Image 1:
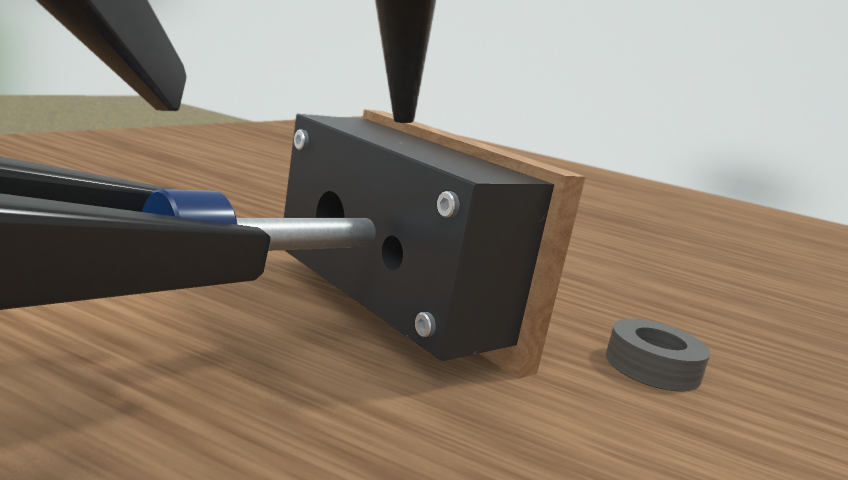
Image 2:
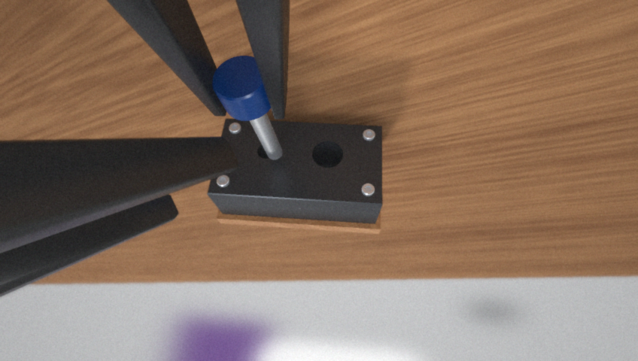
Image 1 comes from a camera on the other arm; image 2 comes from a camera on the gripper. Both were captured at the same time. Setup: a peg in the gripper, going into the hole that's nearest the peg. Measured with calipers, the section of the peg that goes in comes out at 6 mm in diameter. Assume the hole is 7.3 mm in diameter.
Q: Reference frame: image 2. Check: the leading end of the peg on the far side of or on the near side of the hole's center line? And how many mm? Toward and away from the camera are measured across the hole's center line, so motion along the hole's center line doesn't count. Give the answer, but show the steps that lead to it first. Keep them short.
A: Image 2: tip at [275, 153], hole at [266, 150]
Image 1: tip at [367, 232], hole at [392, 252]
Let g be the gap along the axis, d the offset away from image 2's camera, and s the offset to the right in image 2
s ≈ 3.1 mm
In image 2 it looks -1.9 mm out along the axis: 0.54 g + 0.84 d - 0.02 s = -1.9
In image 1 it looks 4.8 mm out along the axis: 0.8 g + 0.61 s = 4.8
Solving: g = 3.6 mm, d = -4.5 mm
Final answer: Near side, 4.5 mm
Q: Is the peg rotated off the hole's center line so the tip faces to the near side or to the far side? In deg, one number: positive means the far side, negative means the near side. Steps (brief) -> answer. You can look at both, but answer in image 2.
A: If it were straight, the peg would be seen about 32° from end-on
It's seen about 31° from end-on
Its tail end leans 32 - 31 = 1° to the near side, so its tip points to the far side
Final answer: 1
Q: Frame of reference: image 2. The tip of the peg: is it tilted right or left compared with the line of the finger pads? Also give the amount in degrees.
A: Right, 4°
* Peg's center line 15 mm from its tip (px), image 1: [307, 233]
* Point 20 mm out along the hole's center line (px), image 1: [308, 259]
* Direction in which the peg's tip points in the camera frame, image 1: [0.71, -0.02, 0.71]
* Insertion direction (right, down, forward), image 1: [0.76, -0.05, 0.64]
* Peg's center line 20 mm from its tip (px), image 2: [262, 125]
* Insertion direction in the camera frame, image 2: [0.03, 0.44, 0.90]
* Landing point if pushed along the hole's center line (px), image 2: [276, 158]
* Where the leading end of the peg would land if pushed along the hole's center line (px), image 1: [381, 231]
